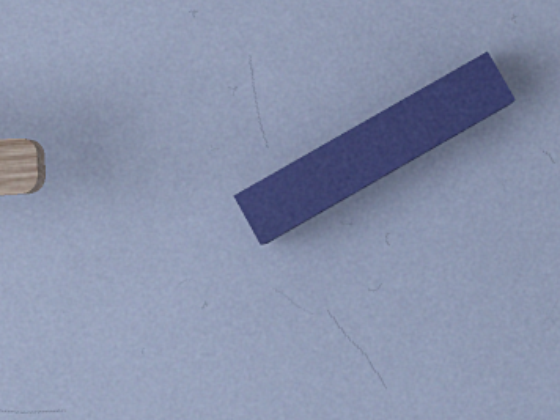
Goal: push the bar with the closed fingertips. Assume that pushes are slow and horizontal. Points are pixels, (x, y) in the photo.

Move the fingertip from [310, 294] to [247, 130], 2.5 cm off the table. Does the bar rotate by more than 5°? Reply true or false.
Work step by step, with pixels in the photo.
In the photo, it goes mostly up.
The center of mass is at [375, 148].
The push's line passes left of the center of mass.
Pushing up, left of the center of mass, turns it clockwise.
Answer: true
